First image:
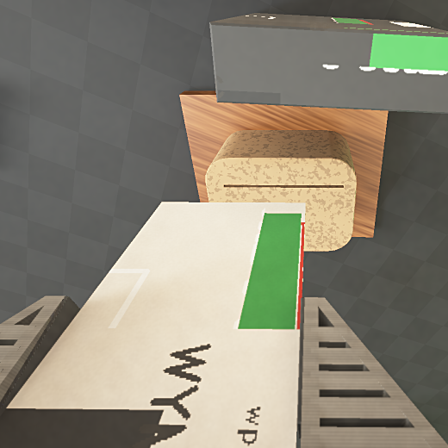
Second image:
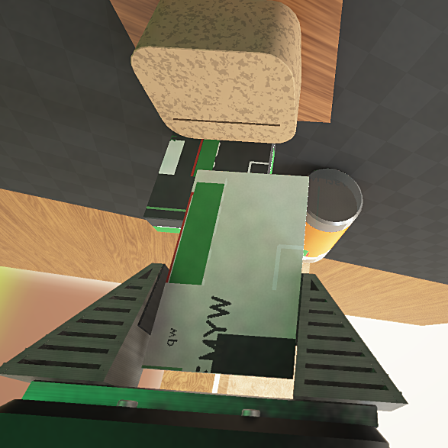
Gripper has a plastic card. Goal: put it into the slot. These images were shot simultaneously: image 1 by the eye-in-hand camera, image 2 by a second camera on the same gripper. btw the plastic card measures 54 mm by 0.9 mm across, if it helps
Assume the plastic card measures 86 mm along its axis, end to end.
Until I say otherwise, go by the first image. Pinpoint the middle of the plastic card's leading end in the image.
(233, 203)
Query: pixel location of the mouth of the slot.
(283, 186)
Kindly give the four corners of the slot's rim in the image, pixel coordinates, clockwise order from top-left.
(225, 184), (341, 185), (341, 187), (226, 187)
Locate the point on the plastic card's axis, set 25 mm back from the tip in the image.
(217, 245)
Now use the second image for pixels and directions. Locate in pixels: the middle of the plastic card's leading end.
(253, 173)
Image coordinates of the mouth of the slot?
(226, 122)
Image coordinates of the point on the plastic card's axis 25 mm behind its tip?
(245, 219)
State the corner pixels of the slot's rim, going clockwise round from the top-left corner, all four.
(173, 118), (277, 124), (278, 126), (174, 120)
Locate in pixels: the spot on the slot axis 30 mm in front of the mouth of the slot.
(213, 171)
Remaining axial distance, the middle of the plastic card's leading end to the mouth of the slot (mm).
25.1 mm
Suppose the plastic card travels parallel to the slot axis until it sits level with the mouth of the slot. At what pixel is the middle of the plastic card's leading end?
(260, 133)
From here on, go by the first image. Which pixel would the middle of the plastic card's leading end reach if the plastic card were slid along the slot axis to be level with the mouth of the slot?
(245, 173)
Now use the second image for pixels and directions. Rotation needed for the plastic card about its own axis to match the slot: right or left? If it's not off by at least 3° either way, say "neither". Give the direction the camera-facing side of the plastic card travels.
neither
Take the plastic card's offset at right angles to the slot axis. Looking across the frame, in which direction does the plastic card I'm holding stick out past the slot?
To the right.
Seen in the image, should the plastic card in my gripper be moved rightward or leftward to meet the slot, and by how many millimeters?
Leftward, 17.8 mm
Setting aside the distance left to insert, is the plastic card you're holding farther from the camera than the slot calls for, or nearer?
Farther
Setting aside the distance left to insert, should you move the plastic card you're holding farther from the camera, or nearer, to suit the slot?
Nearer
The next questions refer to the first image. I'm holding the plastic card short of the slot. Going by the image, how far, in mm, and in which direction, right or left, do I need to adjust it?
17.7 mm, right
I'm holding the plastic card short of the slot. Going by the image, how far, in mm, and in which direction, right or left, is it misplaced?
17.7 mm, left
